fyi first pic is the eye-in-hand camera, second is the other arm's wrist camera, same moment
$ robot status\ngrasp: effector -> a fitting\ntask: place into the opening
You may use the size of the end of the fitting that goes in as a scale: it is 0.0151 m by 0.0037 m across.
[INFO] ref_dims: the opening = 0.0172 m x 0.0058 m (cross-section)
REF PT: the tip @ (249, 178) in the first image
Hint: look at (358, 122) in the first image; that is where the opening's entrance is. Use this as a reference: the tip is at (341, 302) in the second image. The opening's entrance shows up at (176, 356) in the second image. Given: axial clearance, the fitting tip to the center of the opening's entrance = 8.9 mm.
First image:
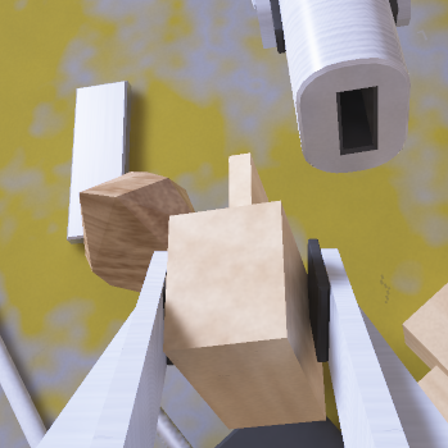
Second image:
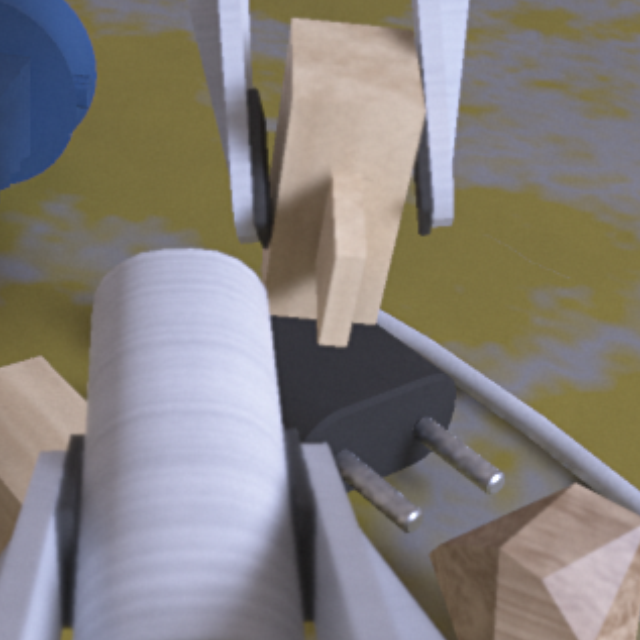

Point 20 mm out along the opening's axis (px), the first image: (378, 215)
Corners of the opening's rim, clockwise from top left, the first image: (340, 94), (373, 89), (374, 147), (343, 152)
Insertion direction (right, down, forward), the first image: [-0.11, -0.84, 0.53]
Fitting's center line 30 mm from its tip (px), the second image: (334, 167)
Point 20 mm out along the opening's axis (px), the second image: (174, 257)
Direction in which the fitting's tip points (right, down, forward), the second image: [-0.04, 0.70, -0.72]
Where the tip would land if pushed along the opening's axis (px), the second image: (350, 348)
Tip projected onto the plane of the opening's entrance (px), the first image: (245, 138)
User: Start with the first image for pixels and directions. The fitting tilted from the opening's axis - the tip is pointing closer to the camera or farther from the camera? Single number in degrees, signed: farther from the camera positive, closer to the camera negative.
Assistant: 1
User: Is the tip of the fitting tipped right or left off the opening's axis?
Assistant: Right
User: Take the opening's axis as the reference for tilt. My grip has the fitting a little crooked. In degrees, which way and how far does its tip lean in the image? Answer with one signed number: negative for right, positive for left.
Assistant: -4°
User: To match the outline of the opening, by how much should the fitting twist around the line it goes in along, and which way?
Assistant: Clockwise, 5°.
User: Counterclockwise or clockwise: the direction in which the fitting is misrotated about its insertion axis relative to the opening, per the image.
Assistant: counterclockwise
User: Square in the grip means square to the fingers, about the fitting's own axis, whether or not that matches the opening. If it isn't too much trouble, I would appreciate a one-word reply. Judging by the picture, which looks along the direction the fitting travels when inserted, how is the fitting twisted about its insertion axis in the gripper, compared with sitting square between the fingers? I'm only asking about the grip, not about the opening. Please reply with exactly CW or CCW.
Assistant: CCW
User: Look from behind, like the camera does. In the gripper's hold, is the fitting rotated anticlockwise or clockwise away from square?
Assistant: It's rotated anticlockwise by 13 degrees.
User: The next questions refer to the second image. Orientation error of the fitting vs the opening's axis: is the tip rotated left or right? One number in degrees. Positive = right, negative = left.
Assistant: -4
